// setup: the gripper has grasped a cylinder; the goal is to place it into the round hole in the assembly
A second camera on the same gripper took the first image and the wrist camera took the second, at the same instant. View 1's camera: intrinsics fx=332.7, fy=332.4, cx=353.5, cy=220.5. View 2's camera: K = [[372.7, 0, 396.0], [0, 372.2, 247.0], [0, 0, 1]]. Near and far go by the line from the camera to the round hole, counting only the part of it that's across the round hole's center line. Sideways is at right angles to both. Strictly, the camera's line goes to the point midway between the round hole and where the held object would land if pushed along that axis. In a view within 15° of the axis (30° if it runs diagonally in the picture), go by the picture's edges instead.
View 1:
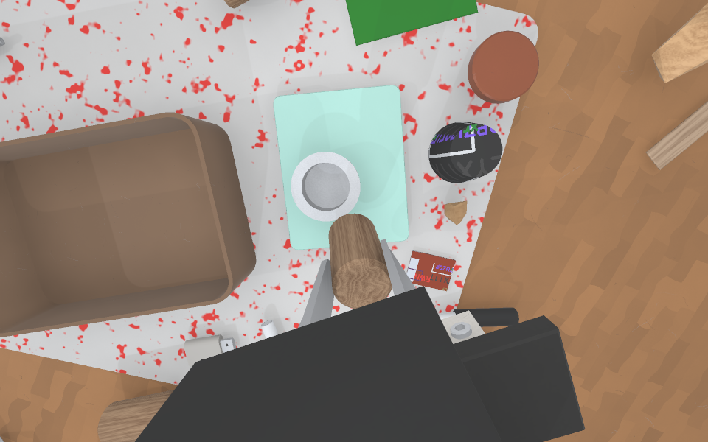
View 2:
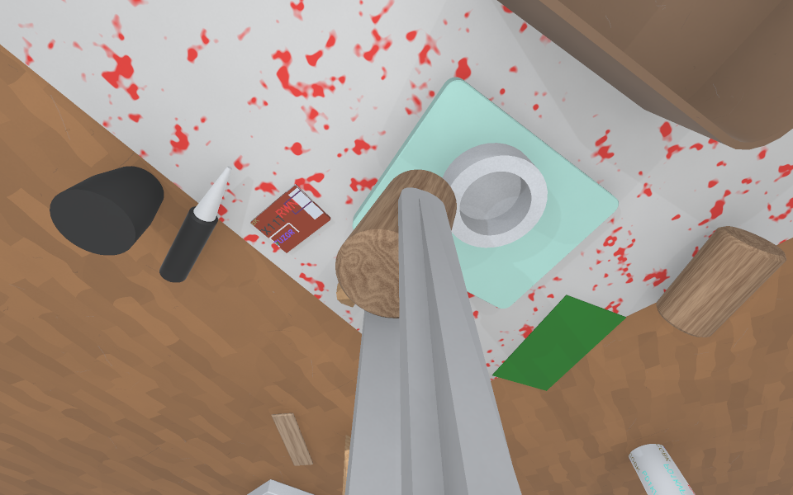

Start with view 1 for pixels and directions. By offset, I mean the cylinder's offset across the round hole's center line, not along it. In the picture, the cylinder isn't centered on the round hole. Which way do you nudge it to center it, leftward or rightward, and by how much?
Leftward, 17.0 mm
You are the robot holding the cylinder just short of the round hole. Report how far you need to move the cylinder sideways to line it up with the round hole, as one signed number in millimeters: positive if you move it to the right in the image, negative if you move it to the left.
-17.0 mm
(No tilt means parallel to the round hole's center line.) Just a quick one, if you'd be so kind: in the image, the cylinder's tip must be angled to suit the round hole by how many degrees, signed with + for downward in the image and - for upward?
+15.2°
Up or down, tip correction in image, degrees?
Down 15.2°
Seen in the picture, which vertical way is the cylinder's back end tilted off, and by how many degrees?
Down, 15.2°
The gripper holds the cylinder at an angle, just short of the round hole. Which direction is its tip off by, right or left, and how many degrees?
Left, 6.3 degrees
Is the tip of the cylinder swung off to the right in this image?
No.
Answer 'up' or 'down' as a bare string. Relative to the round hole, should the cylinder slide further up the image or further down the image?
up
